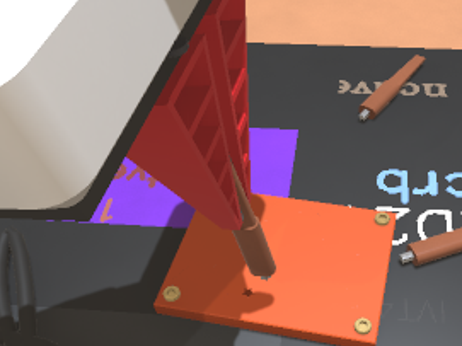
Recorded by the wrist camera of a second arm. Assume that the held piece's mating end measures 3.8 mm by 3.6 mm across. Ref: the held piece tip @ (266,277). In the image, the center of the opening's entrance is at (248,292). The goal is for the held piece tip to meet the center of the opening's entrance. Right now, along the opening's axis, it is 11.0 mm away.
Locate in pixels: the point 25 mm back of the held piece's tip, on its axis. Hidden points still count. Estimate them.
(247,231)
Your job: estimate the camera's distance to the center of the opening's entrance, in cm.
21.0 cm
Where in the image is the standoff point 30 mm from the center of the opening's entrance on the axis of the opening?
(238,240)
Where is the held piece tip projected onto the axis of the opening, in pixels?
(245,274)
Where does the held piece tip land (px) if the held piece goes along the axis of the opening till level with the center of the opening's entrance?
(268,294)
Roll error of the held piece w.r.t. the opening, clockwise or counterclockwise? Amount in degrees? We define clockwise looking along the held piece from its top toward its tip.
Unclear from this view: somewhere between 11° clockwise and 38° counterclockwise. A closer look or another angle would help.
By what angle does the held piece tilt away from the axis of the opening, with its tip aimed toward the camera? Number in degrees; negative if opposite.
2
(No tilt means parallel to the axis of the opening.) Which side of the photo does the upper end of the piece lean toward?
The left.
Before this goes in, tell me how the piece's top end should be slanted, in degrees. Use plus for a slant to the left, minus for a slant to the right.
-9°
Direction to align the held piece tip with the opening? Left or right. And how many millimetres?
left, 7.4 mm
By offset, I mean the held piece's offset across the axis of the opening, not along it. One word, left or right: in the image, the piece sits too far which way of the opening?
right
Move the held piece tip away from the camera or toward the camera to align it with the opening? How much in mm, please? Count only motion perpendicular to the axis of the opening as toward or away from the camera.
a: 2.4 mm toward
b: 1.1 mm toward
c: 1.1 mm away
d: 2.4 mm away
d
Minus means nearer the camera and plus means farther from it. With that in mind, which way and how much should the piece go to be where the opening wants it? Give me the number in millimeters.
+2.4 mm
